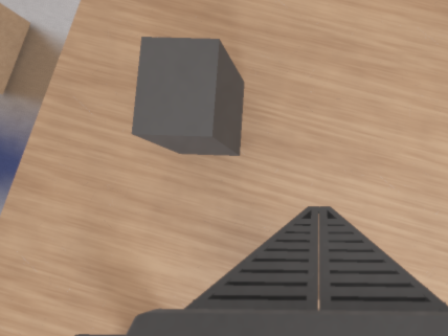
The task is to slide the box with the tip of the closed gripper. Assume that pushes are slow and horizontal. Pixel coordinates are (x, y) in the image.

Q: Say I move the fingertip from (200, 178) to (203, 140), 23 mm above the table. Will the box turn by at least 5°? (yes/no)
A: no
